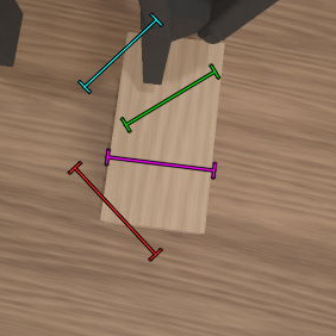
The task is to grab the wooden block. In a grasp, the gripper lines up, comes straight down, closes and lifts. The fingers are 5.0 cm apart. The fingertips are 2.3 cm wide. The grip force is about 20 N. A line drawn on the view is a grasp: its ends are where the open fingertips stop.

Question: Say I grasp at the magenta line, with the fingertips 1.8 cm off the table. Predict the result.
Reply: It's held firmly, and lifts cleanly.
